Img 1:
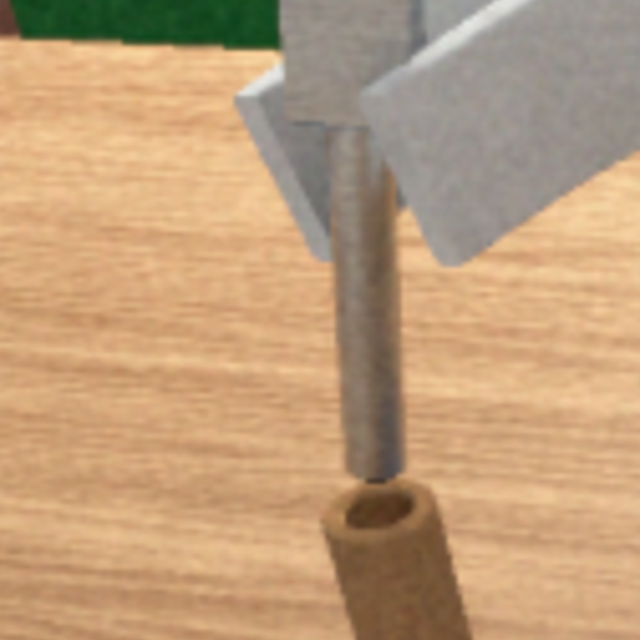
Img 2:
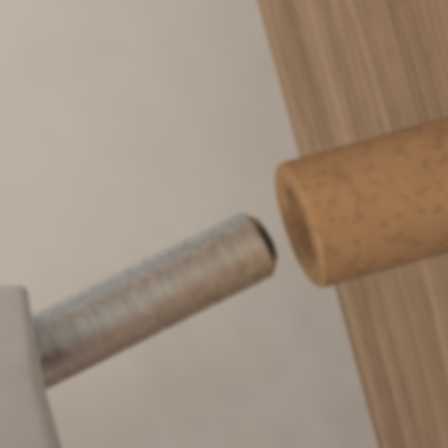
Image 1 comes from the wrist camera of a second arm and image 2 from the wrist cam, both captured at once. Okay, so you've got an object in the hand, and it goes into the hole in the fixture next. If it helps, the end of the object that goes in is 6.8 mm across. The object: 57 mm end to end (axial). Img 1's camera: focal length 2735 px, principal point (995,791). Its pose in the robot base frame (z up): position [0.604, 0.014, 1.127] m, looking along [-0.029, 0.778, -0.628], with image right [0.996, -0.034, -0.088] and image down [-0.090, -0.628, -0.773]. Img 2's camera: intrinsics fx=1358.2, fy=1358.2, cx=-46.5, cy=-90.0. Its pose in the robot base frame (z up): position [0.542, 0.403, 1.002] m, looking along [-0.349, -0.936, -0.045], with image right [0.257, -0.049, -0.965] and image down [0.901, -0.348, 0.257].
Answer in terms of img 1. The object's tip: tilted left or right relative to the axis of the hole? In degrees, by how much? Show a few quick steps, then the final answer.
Tip at (376,473)
50 mm back along its center line: (354,24)
If it were straight, that would be at (256,35)
The difference has a component of 97.8 px right
At about 10.56 px/mm, that's 97.8 / 10.56 = 9.3 mm
Its tail end leans asin(9.3 / 50) = 11° that way, so its tip points left
Final answer: left, 11 degrees
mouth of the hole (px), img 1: (378,507)
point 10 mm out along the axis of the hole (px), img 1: (356,429)
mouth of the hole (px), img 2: (296,225)
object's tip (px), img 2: (265,239)
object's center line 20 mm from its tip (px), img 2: (82,330)
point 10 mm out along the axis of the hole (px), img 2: (200,253)
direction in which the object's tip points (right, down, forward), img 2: [0.90, -0.40, 0.15]
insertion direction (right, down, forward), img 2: [0.97, -0.26, 0.05]
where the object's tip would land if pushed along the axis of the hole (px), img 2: (300,229)
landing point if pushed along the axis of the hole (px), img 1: (383,501)
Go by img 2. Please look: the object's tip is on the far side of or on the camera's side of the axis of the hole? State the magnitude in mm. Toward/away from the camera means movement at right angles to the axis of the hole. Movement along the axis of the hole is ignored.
camera's side, 1.2 mm
